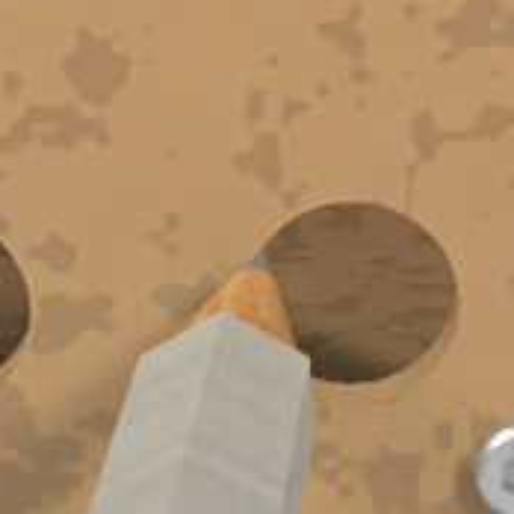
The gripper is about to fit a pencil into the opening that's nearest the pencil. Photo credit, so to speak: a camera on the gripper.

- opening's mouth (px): (351, 304)
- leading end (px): (260, 260)
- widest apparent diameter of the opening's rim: 214 px
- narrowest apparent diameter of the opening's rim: 202 px
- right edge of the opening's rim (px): (459, 301)
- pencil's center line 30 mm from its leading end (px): (211, 461)
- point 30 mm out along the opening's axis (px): (367, 509)
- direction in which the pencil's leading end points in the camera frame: [0.08, -0.24, 0.97]
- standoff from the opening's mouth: 0.11 cm
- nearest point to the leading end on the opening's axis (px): (352, 310)
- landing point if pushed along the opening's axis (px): (260, 254)

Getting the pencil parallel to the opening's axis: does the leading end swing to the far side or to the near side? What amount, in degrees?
0 degrees

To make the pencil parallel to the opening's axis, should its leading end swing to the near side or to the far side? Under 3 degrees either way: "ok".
ok

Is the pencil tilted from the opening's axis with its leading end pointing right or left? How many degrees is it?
right, 4 degrees

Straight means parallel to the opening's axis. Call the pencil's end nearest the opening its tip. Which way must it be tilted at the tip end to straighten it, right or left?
left

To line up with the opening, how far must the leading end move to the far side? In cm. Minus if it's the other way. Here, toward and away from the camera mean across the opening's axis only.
0.31

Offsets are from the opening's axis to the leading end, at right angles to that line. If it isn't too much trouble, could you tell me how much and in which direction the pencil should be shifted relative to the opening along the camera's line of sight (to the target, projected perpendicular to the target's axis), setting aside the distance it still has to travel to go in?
3.1 mm away from the camera

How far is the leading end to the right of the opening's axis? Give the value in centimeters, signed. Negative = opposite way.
-0.50
